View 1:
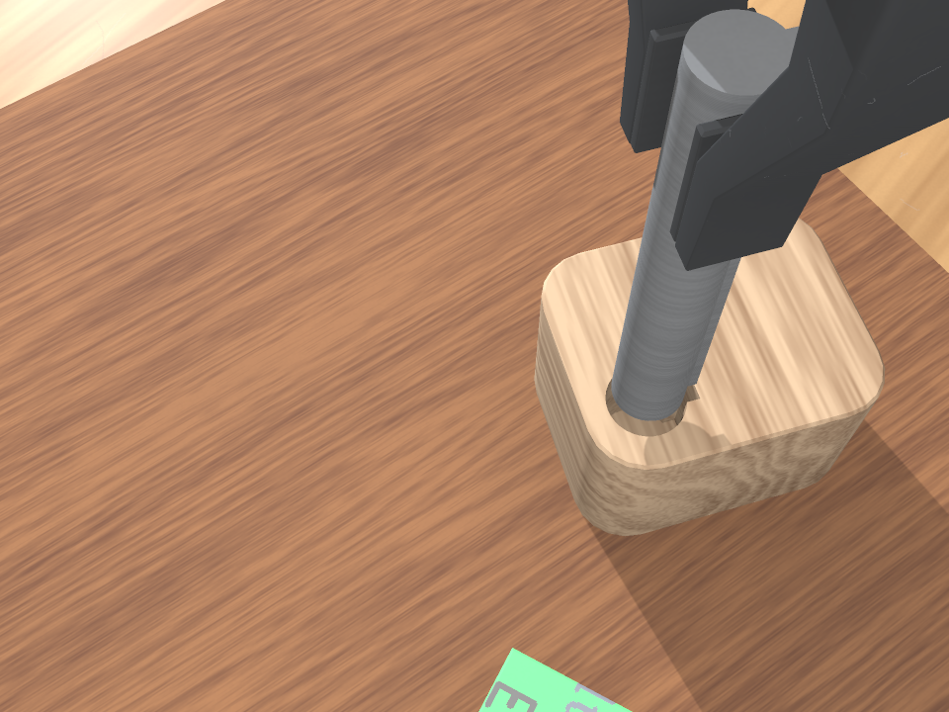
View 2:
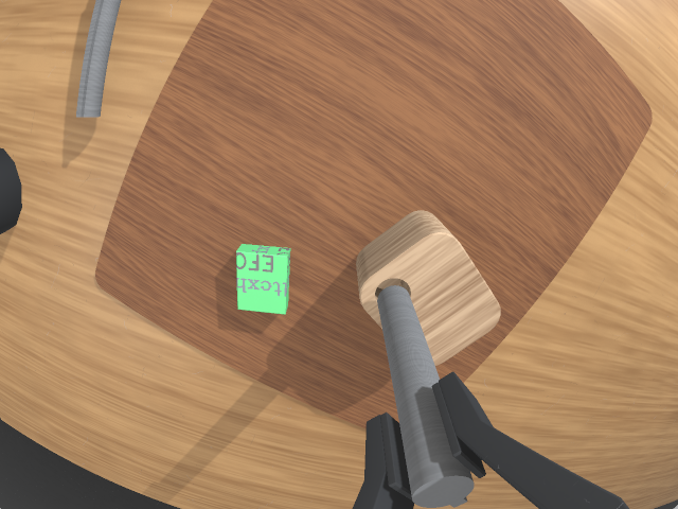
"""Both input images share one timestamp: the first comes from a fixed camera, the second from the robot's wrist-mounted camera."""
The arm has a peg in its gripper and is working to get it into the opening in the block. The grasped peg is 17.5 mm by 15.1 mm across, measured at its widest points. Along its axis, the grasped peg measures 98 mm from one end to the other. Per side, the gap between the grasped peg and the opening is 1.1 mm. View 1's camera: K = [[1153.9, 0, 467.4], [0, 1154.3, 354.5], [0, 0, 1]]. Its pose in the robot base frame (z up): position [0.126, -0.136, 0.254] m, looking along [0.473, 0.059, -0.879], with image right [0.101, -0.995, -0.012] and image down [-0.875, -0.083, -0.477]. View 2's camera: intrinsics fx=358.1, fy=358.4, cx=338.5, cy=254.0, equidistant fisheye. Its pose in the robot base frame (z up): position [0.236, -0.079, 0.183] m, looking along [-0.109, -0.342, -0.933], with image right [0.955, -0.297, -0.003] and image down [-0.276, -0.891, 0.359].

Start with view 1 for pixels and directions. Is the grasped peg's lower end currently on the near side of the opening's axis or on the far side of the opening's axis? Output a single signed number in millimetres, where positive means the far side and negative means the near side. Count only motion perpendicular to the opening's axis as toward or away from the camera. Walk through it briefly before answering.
View 1: tip at x=647, y=387, opening at x=646, y=399
View 2: tip at x=393, y=300, opening at x=393, y=294
Let g be the gap along the axis, d the offset away from view 1's camera, and s the offset to the right in view 1
s ≈ -0.3 mm
In view 1 it looks 2.4 mm out along the axis: 0.46 g + 0.89 d = 2.4
In view 2 it looks -0.4 mm across the axis (right is positive): 0.98 d - 0.22 s = -0.4
Solving: g = 6.1 mm, d = -0.5 mm
=> -0.5
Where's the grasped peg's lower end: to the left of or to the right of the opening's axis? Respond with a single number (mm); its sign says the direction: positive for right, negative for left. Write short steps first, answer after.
Tip at x=647, y=387, opening at x=646, y=399
Gap along the axis ≈ 6.1 mm
Pushed straight in, it lands at x=644, y=400
Its miss has a component of 1.5 px left
Scale that way ≈ 4.79 px/mm
Offset = 1.5 / 4.79 = 0.3 mm
=> -0.3
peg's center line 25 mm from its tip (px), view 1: x=664, y=327
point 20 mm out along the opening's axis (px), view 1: x=658, y=354
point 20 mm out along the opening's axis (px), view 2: x=399, y=316
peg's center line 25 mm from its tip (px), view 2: x=402, y=330
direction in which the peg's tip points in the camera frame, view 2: [0.00, -0.36, 0.93]
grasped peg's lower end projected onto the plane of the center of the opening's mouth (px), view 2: x=392, y=294
